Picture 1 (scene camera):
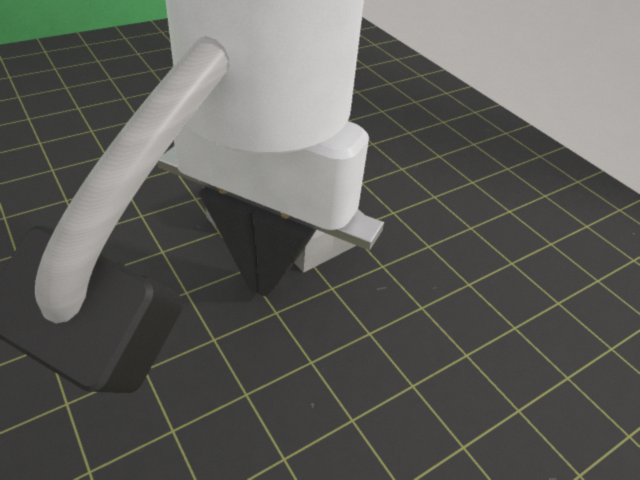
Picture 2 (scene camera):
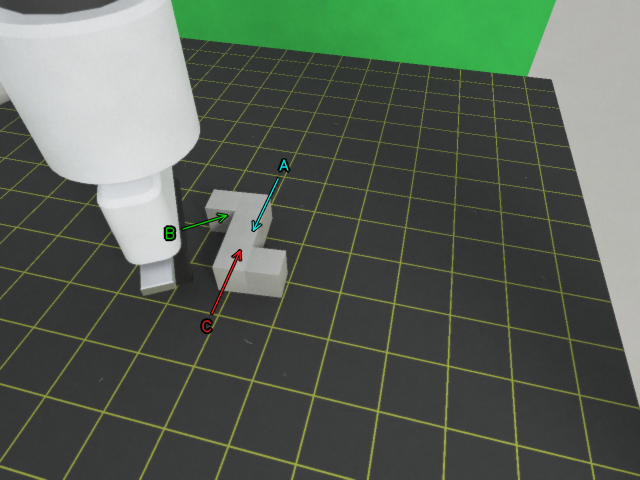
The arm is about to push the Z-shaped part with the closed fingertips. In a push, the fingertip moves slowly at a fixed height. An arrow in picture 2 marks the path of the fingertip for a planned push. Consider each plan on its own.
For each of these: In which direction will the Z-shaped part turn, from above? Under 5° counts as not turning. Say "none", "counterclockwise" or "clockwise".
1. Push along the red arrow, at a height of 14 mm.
none
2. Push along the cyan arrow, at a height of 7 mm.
none
